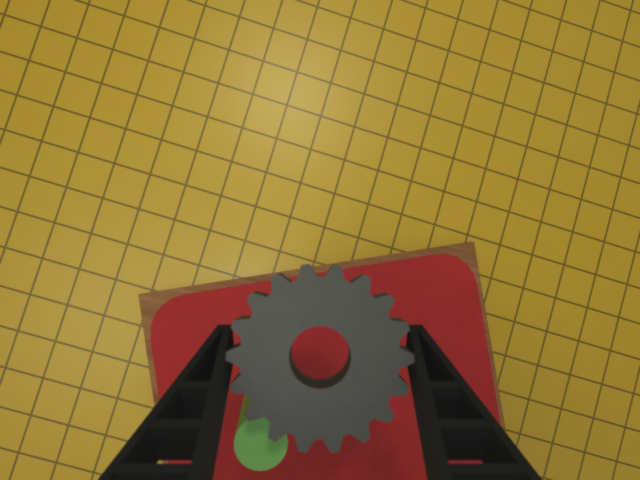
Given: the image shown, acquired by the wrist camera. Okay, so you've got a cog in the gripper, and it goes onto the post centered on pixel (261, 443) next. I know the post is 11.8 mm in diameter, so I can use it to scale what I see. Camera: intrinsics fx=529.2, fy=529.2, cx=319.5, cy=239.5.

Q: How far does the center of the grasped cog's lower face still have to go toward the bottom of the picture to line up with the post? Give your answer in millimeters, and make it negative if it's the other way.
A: +20.6

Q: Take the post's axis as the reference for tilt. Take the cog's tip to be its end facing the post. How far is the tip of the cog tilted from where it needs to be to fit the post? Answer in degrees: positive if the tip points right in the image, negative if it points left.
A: +5°

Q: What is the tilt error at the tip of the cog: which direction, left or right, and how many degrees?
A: Right, 5°

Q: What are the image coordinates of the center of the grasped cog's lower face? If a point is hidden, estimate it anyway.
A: (320, 350)

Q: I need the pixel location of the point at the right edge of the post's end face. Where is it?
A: (287, 442)

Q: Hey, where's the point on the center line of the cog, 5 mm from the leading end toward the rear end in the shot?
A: (320, 353)

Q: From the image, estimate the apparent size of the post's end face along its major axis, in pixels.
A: 55

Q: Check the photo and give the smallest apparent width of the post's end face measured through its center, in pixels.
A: 53

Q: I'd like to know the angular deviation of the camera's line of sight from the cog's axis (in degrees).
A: 9

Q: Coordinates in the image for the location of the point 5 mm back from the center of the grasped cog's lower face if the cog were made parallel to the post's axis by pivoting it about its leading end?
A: (322, 354)

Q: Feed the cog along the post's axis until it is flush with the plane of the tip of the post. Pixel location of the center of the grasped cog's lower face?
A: (318, 347)
